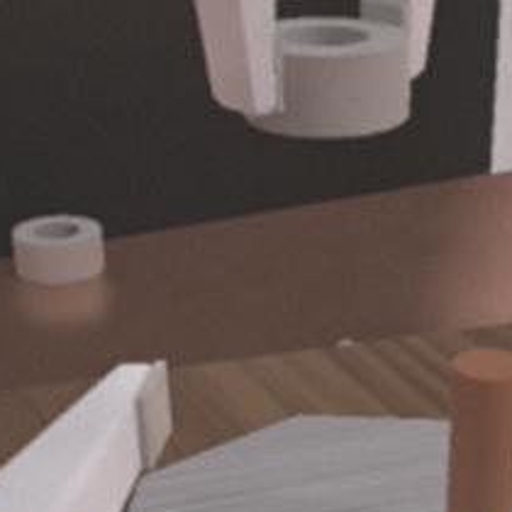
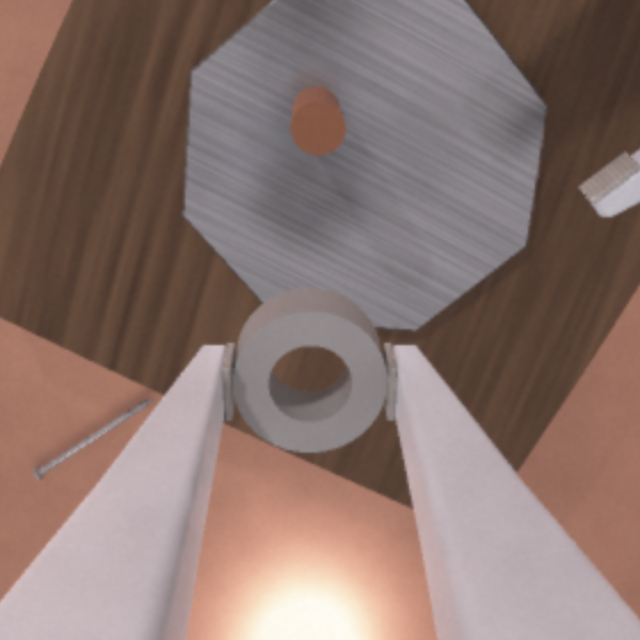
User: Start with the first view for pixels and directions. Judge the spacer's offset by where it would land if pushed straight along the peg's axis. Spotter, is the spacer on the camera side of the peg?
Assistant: No

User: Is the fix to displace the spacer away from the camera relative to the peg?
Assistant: No

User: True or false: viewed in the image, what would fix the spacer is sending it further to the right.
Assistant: True
